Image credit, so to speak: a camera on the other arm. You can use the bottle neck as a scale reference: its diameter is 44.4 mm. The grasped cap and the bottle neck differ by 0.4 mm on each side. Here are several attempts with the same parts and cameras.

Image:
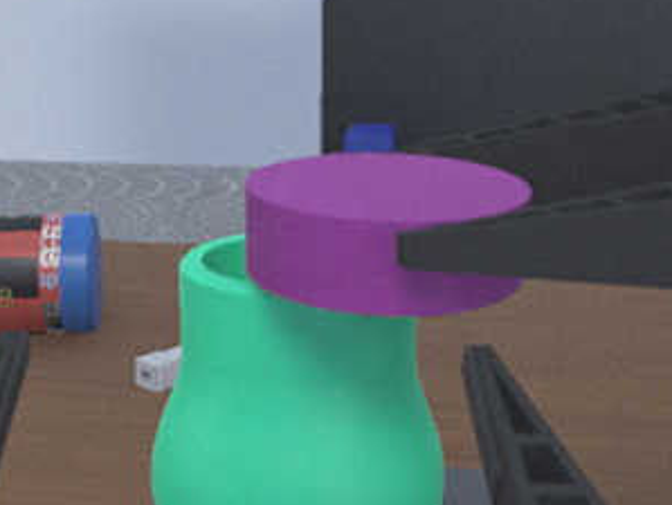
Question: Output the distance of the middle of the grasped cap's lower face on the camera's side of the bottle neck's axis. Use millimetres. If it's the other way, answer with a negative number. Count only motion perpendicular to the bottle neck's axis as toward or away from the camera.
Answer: +13
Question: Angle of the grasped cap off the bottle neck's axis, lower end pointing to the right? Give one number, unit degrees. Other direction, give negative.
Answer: -0.9
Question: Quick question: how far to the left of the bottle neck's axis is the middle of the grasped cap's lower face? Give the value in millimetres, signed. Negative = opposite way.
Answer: -15

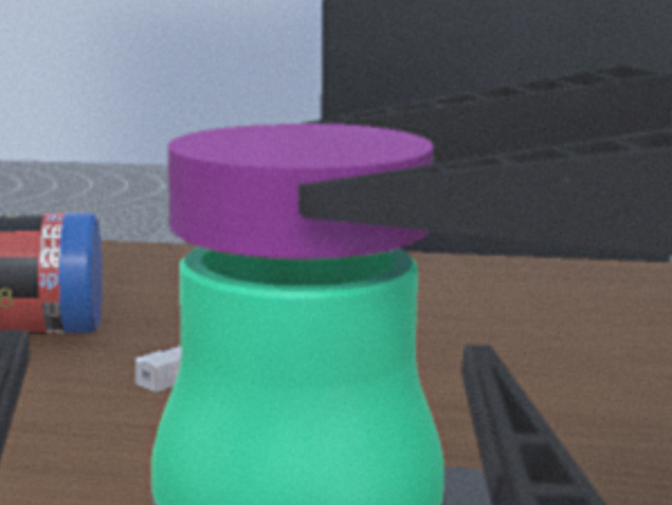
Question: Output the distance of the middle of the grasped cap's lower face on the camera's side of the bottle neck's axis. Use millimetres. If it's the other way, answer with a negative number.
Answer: 0
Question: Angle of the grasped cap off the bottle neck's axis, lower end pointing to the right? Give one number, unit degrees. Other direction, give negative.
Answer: 0.0
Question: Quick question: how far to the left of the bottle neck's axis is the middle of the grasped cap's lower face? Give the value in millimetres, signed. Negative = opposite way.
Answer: 0

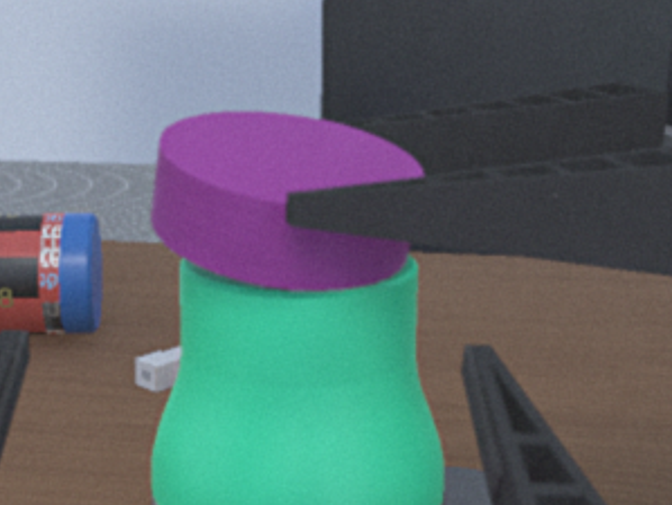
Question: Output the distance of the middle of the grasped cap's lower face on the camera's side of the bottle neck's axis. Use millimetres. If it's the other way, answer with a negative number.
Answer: +1
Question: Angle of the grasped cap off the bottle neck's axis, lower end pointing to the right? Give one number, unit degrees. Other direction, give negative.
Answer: -8.2
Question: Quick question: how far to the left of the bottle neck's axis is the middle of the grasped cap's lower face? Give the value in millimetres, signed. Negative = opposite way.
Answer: +4
